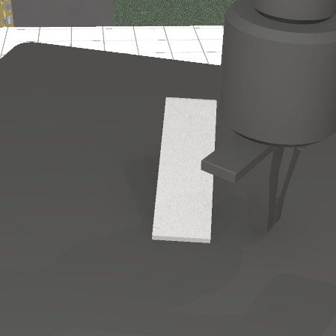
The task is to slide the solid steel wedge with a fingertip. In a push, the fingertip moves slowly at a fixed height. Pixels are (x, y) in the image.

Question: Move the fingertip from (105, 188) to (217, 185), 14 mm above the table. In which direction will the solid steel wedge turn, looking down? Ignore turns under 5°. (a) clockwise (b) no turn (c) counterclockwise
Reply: c
